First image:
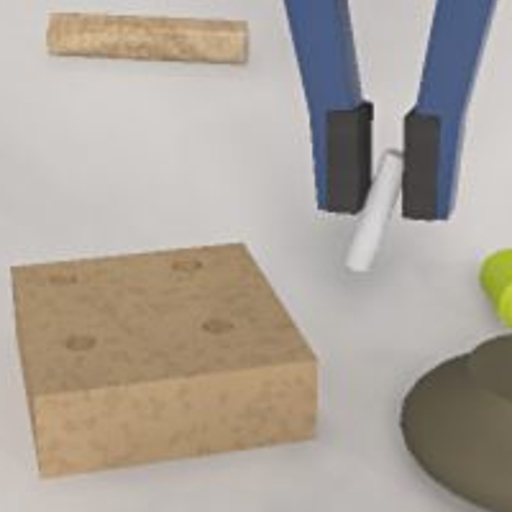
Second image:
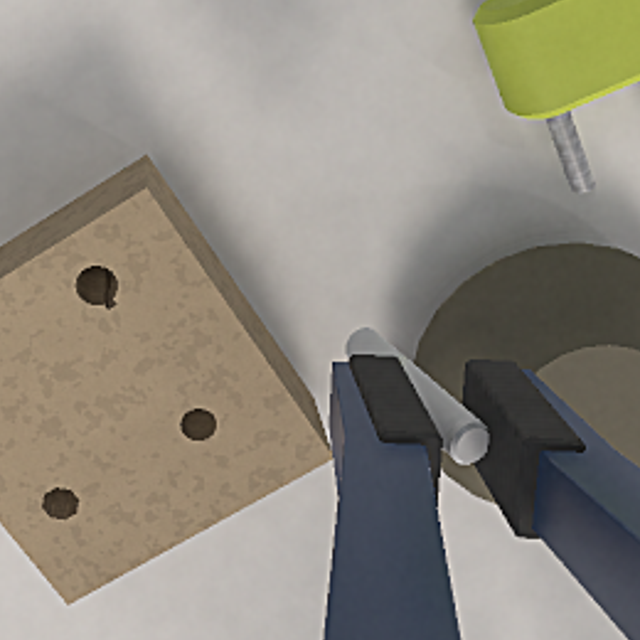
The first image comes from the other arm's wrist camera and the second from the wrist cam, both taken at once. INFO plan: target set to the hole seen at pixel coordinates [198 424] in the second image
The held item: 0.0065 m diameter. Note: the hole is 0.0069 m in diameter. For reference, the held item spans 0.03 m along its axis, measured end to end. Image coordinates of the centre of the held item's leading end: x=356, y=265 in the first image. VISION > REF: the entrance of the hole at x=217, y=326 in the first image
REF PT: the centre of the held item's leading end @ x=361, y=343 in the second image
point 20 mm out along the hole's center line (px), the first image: x=217, y=248
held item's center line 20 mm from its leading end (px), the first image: x=383, y=193
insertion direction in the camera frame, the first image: [0.00, 0.92, 0.38]
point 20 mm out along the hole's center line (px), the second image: x=205, y=495
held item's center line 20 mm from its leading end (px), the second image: x=429, y=405
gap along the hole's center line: 9.7 mm
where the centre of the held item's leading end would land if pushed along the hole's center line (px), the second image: x=348, y=317
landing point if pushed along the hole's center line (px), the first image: x=354, y=302

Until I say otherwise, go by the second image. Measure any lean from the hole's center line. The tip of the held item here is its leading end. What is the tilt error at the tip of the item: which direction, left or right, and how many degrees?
Left, 16°

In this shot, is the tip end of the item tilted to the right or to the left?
It's tilted to the left.

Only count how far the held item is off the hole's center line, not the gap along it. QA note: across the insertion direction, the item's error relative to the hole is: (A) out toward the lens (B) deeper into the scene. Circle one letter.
A

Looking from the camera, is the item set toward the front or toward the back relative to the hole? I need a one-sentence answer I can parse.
It is set toward the front.
